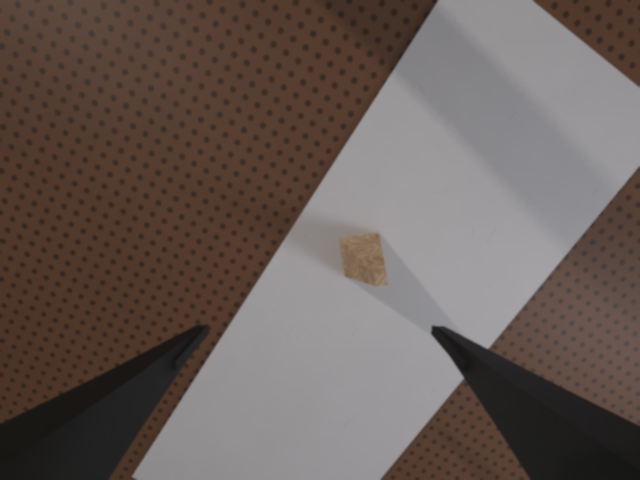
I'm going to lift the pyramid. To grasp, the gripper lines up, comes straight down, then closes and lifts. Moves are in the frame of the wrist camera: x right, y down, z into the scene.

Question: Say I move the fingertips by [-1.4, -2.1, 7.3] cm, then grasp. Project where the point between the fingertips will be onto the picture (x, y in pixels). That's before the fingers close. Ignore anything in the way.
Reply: [301, 266]

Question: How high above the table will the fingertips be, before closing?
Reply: 4.6 cm

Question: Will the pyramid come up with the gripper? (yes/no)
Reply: no

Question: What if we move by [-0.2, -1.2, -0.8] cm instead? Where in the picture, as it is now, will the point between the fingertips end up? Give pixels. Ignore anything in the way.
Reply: [315, 308]

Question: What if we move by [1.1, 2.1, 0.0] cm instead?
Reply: [344, 373]

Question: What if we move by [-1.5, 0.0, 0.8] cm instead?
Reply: [289, 322]

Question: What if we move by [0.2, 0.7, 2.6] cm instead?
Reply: [322, 324]
